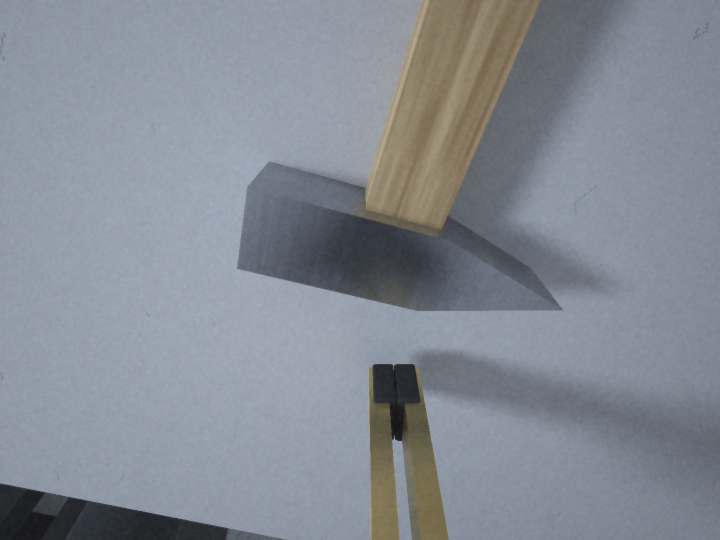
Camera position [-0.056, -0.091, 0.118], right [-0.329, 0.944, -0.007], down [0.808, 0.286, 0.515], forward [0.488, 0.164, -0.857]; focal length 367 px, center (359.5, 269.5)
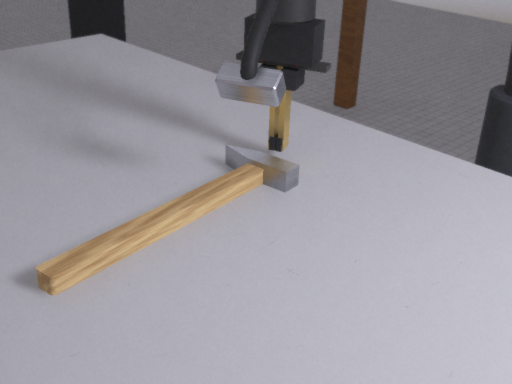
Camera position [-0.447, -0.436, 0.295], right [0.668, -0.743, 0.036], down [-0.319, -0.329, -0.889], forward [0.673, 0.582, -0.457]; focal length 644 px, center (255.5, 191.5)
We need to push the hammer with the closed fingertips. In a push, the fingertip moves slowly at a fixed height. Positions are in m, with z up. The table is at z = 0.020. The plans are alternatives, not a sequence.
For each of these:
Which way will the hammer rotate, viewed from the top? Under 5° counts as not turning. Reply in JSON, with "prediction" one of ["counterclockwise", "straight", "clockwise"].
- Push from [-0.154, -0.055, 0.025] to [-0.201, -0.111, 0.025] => {"prediction": "counterclockwise"}
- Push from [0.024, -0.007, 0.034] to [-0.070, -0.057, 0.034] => {"prediction": "counterclockwise"}
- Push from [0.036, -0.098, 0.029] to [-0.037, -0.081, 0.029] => {"prediction": "clockwise"}
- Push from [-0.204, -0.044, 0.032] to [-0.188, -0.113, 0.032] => {"prediction": "counterclockwise"}
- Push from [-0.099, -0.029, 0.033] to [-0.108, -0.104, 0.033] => {"prediction": "counterclockwise"}
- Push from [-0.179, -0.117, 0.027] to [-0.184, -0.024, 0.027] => {"prediction": "clockwise"}
